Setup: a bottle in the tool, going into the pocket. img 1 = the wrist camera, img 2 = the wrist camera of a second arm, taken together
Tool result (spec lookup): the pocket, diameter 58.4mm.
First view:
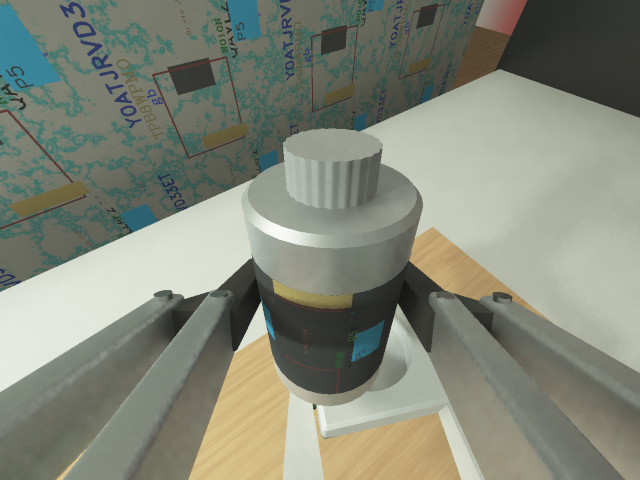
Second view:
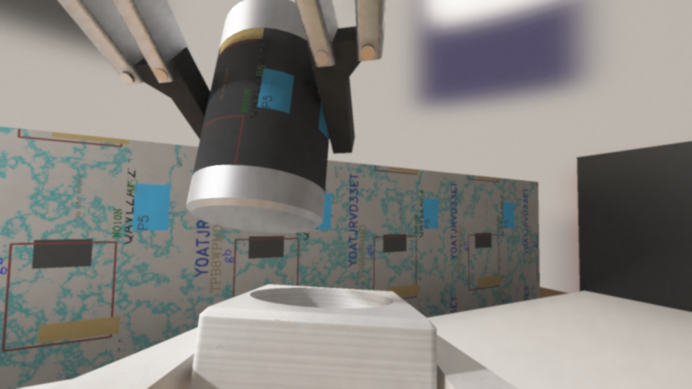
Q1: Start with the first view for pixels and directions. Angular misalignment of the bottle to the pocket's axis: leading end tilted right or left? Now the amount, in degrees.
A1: right, 3 degrees

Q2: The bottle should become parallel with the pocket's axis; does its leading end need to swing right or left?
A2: left

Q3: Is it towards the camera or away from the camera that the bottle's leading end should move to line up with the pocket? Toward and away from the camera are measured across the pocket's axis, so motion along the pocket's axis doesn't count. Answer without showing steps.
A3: away

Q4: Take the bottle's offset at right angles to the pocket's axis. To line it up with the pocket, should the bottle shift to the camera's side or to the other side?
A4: the other side

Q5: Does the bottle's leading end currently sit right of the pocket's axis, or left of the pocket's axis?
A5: left

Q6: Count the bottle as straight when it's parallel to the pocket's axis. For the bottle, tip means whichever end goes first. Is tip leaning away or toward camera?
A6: toward

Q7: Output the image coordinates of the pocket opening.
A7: (363, 338)

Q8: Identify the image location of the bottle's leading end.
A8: (327, 349)

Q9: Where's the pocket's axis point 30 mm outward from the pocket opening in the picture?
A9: (370, 311)

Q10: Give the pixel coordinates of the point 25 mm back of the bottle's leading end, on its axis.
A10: (328, 317)

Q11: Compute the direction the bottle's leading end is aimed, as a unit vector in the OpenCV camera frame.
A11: [0.00, 0.79, 0.61]

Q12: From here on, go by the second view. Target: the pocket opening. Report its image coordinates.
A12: (322, 295)

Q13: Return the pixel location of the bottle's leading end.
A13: (257, 221)

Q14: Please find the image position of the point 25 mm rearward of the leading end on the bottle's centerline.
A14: (265, 162)

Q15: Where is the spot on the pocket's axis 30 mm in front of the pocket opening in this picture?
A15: (327, 223)

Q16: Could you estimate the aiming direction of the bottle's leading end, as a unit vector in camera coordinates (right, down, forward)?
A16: [-0.05, 0.96, -0.29]

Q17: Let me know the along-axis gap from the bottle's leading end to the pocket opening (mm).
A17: 27.8 mm

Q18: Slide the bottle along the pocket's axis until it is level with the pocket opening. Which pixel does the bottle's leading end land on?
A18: (249, 296)

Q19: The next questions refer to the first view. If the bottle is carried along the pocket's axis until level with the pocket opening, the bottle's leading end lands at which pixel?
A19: (325, 372)

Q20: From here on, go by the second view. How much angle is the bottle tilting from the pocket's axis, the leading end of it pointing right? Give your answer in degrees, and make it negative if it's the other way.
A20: -1
